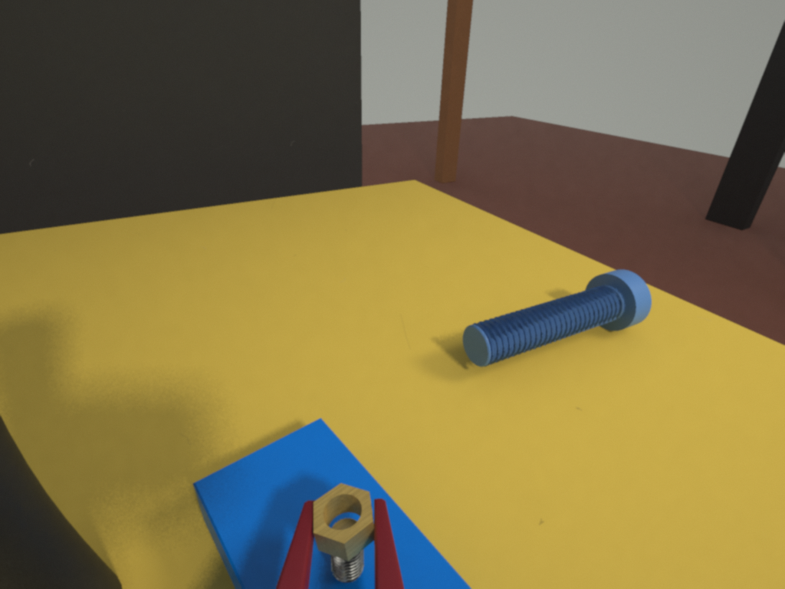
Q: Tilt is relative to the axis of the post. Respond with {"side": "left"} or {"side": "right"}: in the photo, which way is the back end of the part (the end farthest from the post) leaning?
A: {"side": "left"}
